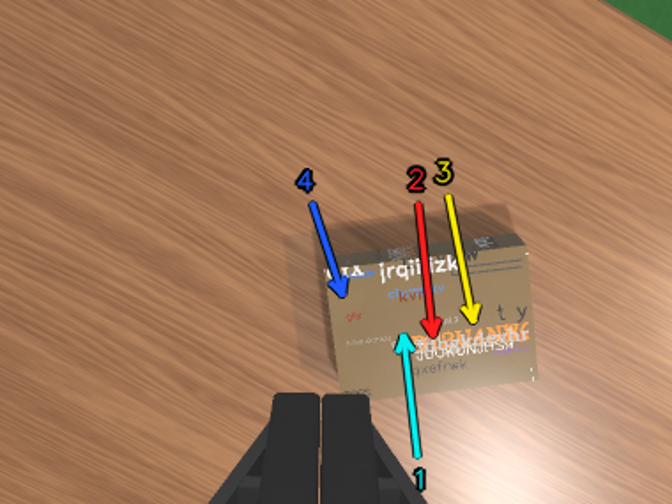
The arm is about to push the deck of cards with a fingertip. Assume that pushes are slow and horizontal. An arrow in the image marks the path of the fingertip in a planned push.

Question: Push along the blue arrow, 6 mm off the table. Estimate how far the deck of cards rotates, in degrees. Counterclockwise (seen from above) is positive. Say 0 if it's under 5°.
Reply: 19
